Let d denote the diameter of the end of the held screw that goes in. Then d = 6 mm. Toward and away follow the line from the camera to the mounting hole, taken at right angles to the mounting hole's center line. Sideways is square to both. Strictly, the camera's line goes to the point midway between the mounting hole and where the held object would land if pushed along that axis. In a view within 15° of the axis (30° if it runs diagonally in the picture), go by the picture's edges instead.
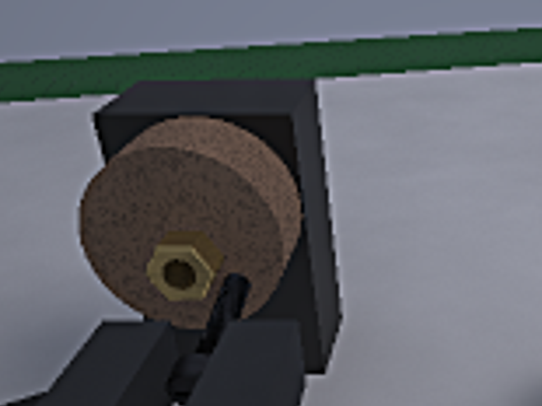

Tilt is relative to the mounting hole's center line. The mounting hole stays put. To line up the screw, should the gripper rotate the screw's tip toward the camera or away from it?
Rotate the tip 10° away from the camera.

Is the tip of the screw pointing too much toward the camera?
Yes

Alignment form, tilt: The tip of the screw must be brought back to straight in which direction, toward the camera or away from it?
The tip must be brought back 10° away from the camera.

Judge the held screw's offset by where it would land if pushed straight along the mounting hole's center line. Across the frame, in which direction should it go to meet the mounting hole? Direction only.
left

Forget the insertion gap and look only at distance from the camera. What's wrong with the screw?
Too close to the camera.

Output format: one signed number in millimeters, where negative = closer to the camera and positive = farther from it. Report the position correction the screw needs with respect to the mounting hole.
8.0

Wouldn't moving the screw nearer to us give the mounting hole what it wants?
No

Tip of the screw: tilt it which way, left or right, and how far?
6° to the right

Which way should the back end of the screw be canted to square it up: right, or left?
It should be canted left.
